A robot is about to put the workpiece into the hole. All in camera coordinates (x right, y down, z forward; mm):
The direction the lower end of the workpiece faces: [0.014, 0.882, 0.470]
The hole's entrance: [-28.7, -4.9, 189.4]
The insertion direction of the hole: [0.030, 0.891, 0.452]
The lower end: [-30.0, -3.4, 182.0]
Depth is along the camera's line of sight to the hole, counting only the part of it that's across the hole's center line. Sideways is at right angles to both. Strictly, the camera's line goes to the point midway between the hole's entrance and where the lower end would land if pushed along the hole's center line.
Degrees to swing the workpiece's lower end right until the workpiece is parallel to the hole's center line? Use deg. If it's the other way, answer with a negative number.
1
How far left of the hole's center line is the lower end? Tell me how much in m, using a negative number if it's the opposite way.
0.003
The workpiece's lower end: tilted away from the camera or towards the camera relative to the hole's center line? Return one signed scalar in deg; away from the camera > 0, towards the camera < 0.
1
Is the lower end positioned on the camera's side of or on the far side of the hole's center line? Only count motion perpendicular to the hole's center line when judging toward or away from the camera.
camera's side
